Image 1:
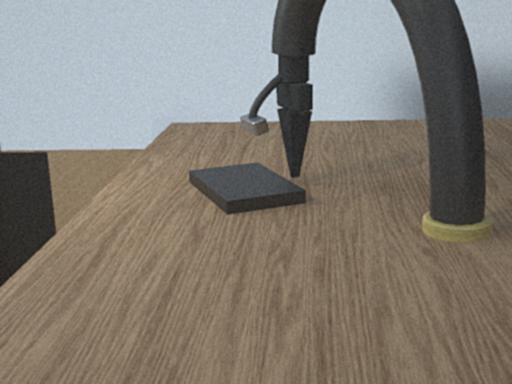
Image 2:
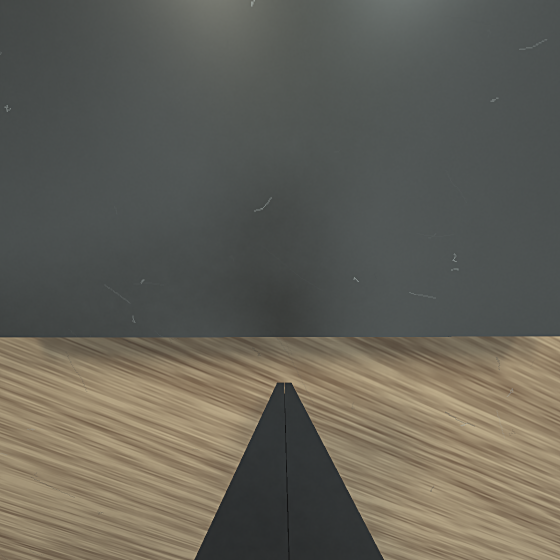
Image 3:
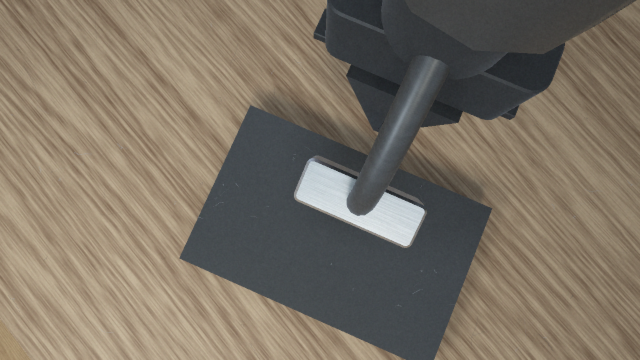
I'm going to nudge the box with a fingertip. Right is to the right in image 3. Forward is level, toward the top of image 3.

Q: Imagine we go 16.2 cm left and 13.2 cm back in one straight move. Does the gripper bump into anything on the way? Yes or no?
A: Yes
